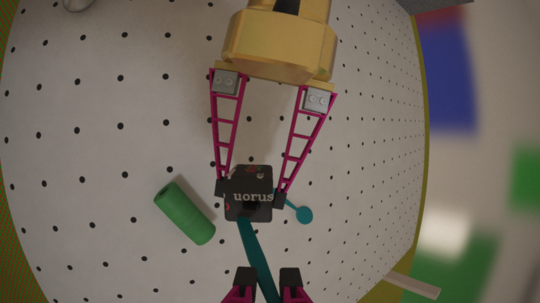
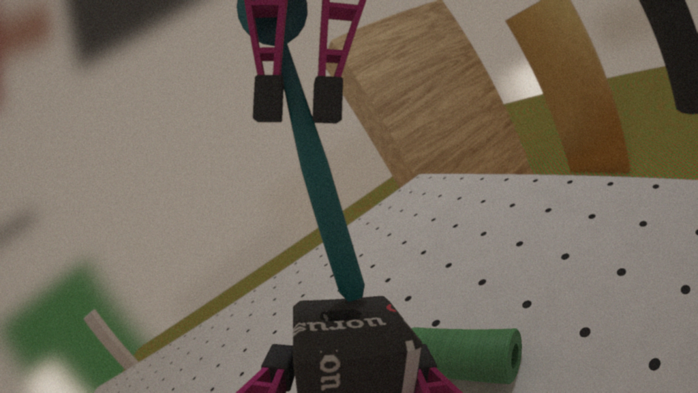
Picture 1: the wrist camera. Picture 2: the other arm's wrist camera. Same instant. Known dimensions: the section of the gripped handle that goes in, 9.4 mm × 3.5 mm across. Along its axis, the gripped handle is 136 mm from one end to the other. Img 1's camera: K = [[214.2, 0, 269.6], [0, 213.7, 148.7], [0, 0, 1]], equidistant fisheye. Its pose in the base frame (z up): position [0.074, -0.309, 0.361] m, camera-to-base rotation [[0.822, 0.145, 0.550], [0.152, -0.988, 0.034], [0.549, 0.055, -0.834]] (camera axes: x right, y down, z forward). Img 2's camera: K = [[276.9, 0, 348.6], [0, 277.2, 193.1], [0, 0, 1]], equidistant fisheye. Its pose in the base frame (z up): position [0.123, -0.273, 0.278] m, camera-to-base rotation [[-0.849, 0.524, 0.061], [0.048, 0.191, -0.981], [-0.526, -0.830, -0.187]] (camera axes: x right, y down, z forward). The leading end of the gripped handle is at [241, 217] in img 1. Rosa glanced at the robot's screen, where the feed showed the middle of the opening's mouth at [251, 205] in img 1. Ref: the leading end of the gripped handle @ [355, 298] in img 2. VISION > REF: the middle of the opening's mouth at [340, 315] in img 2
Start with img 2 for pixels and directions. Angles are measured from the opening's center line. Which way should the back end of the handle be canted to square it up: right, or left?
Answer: It should be canted right.
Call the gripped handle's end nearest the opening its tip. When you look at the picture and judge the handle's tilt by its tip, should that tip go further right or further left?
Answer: The tip should go further left.
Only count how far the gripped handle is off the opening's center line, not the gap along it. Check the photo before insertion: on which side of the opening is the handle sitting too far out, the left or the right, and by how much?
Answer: The right, 4.7 mm
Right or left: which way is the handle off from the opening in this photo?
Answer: It's off to the right.
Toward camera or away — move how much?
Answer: 10.7 mm toward the camera.
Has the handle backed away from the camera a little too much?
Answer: Yes
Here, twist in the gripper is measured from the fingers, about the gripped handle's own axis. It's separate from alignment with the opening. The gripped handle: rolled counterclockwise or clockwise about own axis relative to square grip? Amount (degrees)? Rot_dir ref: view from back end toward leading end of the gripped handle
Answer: Clockwise, 0.7 degrees
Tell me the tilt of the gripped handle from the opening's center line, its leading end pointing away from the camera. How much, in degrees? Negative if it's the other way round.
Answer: -1.3
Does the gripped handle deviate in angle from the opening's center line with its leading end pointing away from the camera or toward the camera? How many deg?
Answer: Toward, 1.3 degrees
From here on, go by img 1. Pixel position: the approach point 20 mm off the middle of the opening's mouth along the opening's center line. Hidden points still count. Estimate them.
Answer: [248, 216]
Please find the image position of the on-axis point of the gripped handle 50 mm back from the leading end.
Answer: [257, 261]
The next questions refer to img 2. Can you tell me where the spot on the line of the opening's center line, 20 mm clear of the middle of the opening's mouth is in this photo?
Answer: [341, 255]
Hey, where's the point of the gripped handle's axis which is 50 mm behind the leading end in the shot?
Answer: [312, 158]
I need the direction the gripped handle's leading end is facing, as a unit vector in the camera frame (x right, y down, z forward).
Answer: [0.28, 0.96, 0.03]
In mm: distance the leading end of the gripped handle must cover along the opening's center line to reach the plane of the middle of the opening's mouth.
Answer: 1.0 mm
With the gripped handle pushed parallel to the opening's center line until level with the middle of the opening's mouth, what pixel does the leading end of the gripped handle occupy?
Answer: [355, 301]
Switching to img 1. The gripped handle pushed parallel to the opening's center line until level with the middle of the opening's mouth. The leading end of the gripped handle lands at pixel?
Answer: [242, 217]
